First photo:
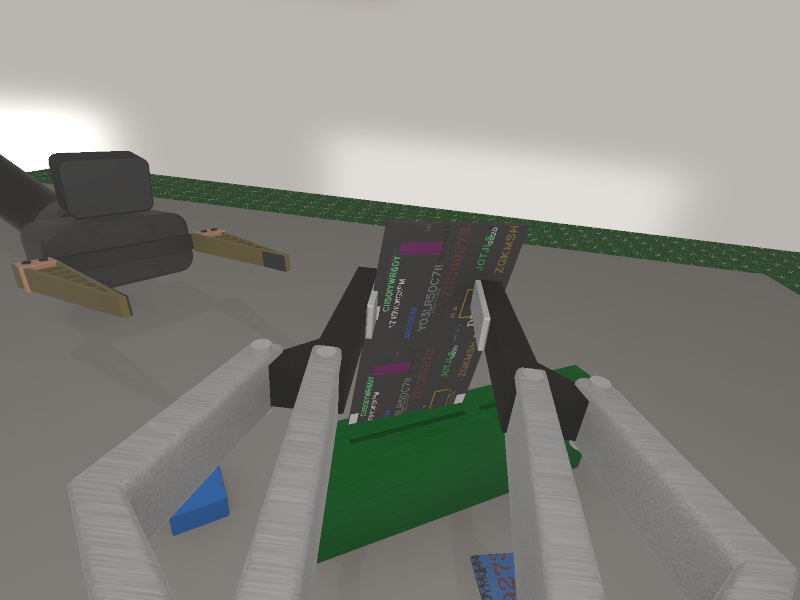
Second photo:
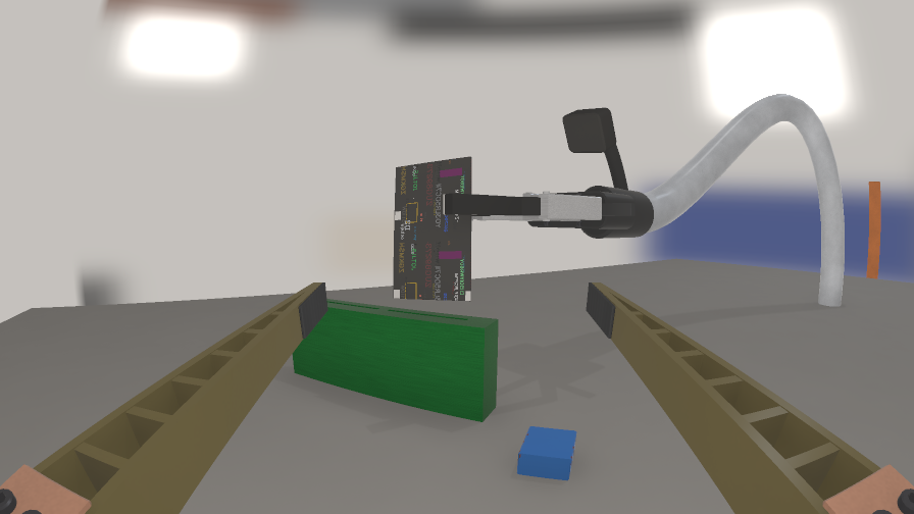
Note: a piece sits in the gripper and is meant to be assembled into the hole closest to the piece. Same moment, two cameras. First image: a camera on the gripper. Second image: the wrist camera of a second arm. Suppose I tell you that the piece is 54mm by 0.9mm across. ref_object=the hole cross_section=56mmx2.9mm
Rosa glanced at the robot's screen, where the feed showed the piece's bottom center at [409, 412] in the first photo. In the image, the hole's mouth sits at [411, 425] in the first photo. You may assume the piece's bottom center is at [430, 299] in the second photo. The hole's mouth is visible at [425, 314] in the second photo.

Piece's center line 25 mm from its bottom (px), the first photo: [422, 367]
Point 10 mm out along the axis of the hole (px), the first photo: [413, 407]
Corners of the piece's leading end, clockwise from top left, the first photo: [351, 422], [459, 401], [460, 402], [351, 424]
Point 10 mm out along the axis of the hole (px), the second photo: [425, 298]
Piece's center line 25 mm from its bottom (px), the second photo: [430, 258]
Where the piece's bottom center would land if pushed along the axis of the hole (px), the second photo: [430, 314]
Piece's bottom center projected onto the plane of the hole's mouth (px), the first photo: [407, 429]
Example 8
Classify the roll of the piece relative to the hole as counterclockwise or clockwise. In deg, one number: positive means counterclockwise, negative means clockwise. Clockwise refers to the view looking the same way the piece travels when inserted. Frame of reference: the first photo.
-0.3
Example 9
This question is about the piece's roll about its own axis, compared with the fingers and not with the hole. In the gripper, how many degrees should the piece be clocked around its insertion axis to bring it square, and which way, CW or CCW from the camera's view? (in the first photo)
28.2° CW
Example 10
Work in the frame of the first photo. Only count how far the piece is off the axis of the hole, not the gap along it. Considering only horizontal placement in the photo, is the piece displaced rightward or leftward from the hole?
It's displaced leftward.
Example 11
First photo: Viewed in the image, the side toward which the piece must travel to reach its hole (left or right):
Right
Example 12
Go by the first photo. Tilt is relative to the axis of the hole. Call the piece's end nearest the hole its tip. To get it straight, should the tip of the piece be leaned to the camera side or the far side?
Lean it 5.0° to the camera side.
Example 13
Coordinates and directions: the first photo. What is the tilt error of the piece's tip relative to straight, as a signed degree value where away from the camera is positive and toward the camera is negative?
+5.0°
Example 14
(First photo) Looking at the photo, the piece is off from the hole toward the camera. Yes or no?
Yes
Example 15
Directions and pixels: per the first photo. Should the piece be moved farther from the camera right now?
Yes
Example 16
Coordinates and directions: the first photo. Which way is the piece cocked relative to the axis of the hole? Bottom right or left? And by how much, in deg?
6.8° left
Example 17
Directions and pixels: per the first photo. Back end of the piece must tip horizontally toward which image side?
Left
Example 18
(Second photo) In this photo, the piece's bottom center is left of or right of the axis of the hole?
Right
